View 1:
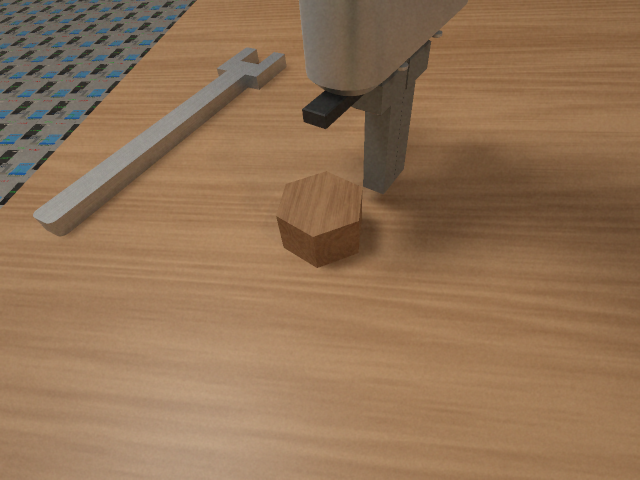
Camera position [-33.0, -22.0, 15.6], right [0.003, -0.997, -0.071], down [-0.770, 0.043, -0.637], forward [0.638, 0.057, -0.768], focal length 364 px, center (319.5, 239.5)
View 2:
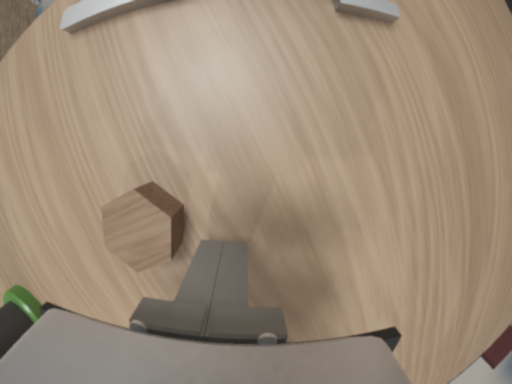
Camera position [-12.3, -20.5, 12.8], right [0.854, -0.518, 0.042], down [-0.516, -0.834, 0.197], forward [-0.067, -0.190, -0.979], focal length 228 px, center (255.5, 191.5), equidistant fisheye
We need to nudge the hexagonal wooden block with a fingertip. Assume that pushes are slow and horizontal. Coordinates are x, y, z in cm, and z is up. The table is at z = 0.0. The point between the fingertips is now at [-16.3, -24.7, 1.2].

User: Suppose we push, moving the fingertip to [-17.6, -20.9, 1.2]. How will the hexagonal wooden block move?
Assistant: It slides, and turns counterclockwise by about 25° (seen from above).
